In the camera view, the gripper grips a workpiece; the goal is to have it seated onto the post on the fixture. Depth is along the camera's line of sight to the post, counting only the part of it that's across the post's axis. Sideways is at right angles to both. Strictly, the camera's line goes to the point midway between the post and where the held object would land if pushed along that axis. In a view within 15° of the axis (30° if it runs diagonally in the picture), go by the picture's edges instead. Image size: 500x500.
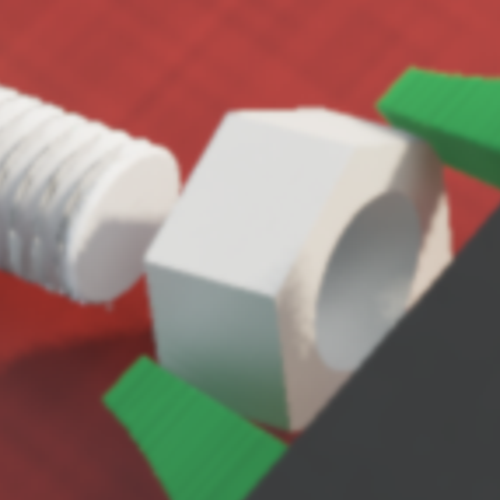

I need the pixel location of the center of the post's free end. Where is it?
x=129, y=227
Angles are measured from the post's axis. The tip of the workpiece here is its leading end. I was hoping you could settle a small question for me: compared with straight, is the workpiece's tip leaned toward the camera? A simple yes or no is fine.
No
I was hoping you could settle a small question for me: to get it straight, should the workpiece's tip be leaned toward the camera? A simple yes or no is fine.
Yes
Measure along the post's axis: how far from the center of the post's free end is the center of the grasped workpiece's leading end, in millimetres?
13.9 mm
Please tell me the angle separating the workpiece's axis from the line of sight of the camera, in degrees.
58°
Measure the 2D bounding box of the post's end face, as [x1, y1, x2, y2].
[75, 154, 178, 301]
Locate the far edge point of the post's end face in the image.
x=164, y=241
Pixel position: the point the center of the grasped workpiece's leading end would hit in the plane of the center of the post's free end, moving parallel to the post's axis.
x=142, y=206
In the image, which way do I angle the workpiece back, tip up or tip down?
Tip up
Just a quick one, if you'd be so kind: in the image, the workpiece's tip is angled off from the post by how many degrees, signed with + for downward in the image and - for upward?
+5°
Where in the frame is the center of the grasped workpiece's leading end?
x=243, y=245
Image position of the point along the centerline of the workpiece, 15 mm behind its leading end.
x=354, y=276
